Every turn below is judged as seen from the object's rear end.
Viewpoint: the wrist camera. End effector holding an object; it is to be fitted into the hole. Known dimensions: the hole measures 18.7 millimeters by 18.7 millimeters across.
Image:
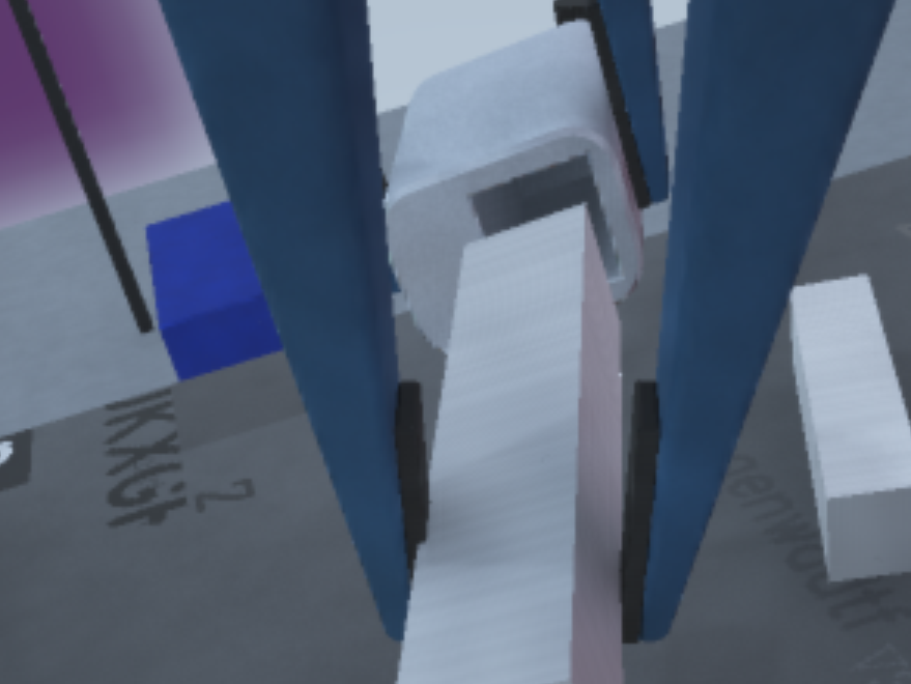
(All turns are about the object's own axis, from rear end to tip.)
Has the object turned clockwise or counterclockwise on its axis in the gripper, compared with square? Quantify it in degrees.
Counterclockwise, 19 deg
